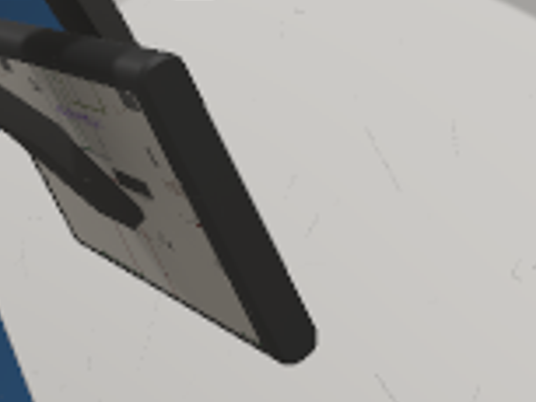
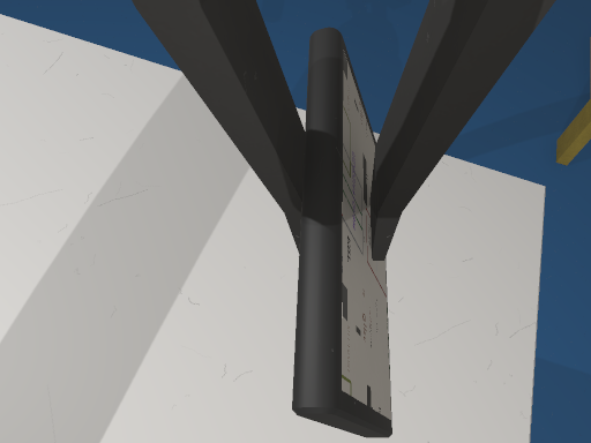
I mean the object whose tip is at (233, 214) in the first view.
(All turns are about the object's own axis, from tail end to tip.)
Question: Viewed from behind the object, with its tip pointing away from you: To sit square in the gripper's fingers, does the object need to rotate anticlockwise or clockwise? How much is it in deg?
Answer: Clockwise, 16°
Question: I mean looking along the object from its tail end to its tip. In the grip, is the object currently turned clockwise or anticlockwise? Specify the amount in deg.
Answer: Anticlockwise, 16°
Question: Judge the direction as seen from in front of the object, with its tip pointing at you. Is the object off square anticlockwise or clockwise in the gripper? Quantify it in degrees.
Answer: Clockwise, 16°
